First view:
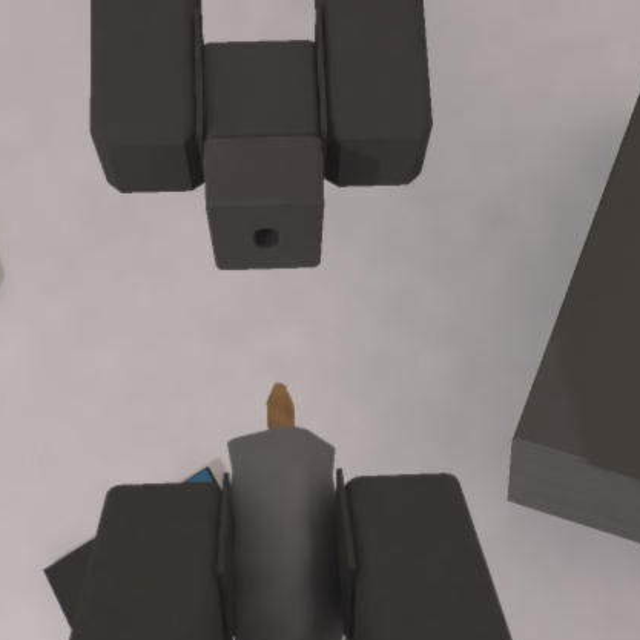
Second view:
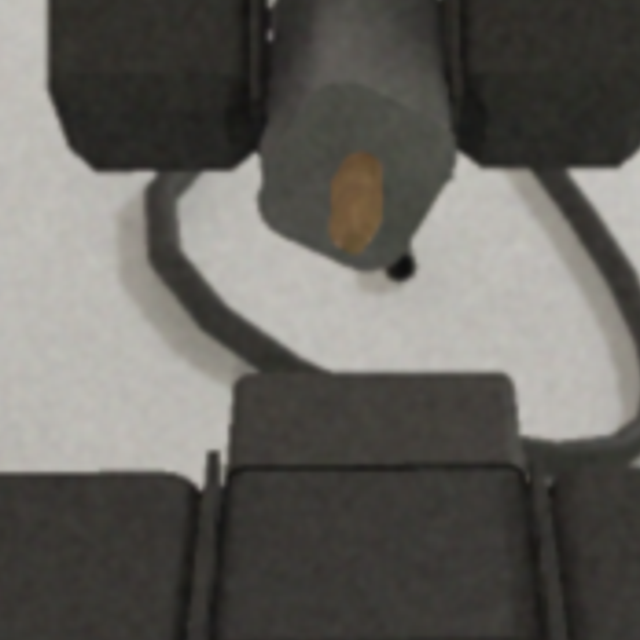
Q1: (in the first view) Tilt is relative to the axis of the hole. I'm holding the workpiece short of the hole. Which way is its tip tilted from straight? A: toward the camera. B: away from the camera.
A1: B
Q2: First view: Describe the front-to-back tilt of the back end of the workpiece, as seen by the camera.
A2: Leaning toward the camera
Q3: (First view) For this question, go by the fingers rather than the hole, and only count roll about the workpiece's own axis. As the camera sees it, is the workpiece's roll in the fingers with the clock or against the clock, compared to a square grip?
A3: against the clock
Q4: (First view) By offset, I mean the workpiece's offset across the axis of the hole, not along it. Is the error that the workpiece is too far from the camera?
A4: No
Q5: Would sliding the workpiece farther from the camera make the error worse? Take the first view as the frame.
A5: No
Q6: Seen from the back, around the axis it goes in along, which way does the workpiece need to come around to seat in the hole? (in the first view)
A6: Clockwise
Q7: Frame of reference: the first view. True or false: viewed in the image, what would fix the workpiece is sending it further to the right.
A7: False
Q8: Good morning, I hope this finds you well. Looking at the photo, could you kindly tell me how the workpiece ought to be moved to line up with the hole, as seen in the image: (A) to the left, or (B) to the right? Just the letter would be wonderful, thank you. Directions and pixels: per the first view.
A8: A
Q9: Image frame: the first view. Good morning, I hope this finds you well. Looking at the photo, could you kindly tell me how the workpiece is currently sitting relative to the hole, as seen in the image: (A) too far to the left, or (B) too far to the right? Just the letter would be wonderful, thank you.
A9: B
